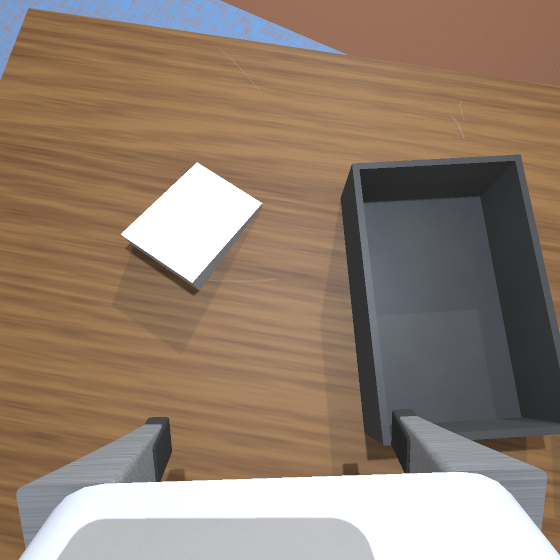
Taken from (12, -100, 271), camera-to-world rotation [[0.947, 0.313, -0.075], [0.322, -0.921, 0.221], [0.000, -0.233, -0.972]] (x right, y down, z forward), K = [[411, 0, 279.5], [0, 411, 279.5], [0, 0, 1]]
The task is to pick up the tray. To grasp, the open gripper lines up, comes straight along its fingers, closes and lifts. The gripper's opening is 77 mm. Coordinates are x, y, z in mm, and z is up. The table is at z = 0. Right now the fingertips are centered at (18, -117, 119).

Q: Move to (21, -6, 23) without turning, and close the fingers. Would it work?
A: Yes.

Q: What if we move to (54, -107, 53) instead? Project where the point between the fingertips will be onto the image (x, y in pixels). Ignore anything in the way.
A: (353, 417)

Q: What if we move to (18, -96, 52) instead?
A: (293, 373)
